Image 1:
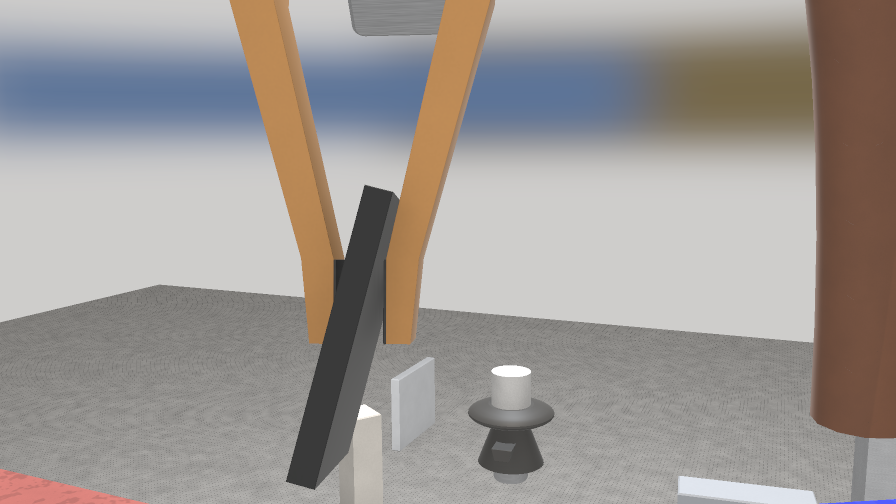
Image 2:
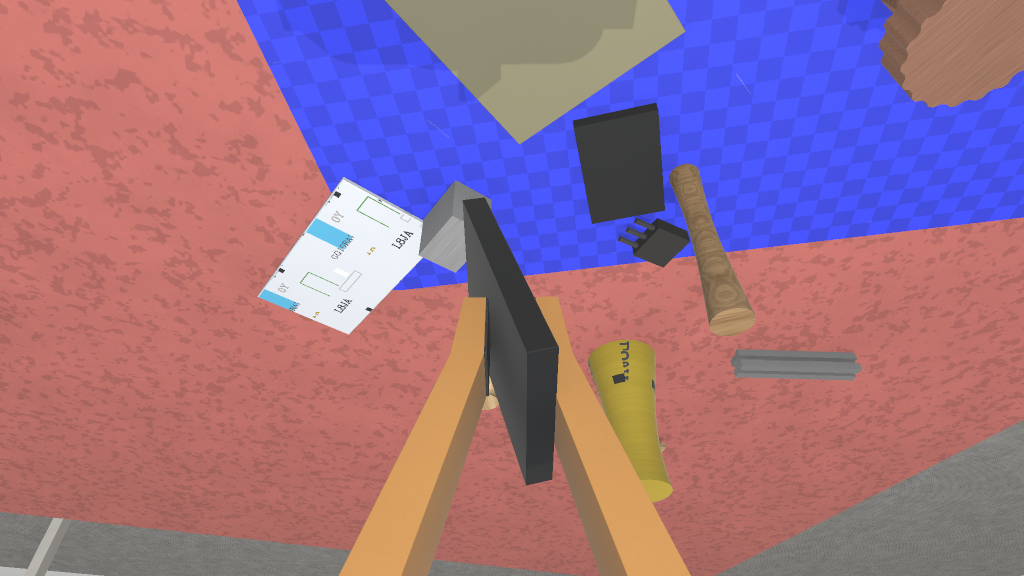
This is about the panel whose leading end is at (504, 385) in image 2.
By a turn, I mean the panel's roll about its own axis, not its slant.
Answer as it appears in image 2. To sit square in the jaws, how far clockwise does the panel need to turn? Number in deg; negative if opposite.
14
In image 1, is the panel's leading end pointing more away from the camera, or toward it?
toward
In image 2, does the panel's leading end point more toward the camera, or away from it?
away
